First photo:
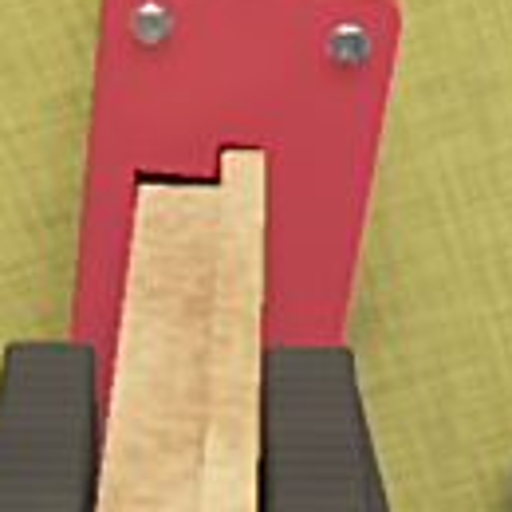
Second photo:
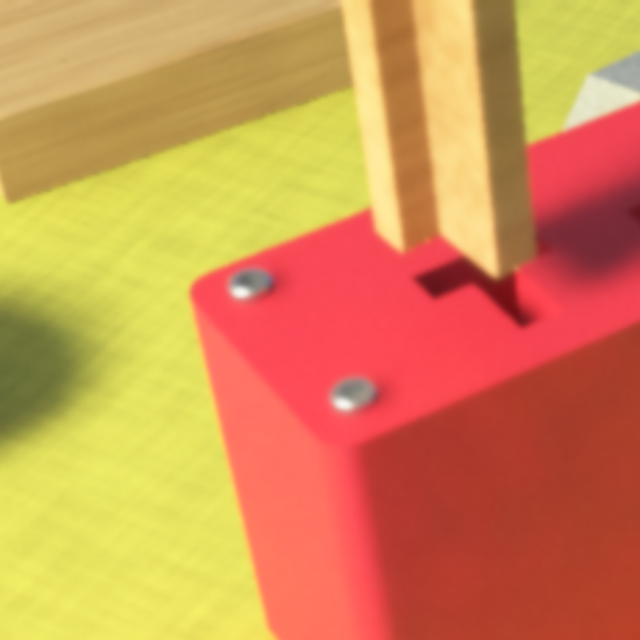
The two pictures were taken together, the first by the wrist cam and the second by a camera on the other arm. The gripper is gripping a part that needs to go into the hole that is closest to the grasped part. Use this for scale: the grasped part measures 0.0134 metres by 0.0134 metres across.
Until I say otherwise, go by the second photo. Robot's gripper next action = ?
Tilt the part's rear end 3° away from the camera, pivoting on its tip. Turn it 6° clockwise, as seen from its rear end. Shift the part 2.5 mm right. Then guide it straight in.
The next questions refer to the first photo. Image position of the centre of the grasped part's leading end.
(201, 202)
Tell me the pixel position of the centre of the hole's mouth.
(192, 194)
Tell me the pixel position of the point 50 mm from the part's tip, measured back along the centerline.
(179, 477)
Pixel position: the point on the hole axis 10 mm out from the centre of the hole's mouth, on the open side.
(192, 240)
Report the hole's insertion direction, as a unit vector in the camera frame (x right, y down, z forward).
[0.02, -0.58, 0.81]
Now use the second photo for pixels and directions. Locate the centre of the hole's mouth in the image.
(505, 285)
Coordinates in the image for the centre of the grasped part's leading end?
(475, 240)
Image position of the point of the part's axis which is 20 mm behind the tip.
(455, 53)
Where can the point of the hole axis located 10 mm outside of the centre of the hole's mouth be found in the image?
(496, 197)
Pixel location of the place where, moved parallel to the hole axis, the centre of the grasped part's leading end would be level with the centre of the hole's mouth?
(480, 291)
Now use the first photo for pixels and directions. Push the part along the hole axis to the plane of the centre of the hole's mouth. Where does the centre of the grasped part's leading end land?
(201, 176)
